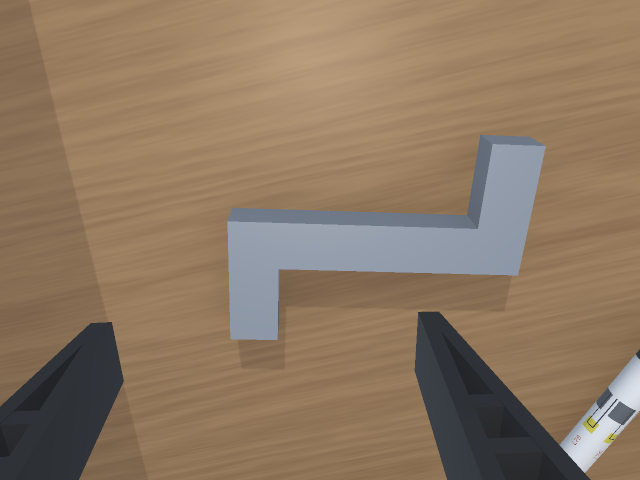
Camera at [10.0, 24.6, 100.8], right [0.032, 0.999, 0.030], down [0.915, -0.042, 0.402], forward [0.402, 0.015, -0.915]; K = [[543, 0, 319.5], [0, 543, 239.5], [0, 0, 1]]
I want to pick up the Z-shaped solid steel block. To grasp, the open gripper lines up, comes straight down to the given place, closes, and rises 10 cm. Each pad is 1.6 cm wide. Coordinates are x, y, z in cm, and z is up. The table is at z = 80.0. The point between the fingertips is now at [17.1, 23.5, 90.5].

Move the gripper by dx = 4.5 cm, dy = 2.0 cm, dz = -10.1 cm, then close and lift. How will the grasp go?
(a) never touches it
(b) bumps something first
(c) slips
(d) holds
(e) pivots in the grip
b

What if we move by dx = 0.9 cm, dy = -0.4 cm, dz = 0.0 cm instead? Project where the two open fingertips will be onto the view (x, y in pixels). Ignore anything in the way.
[107, 387] and [397, 376]

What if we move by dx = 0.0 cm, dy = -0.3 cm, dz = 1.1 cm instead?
[86, 384] and [412, 373]

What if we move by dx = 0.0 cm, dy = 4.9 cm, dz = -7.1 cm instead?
[326, 224] and [518, 218]

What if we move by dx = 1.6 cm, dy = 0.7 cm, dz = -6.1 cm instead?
[203, 284] and [400, 277]
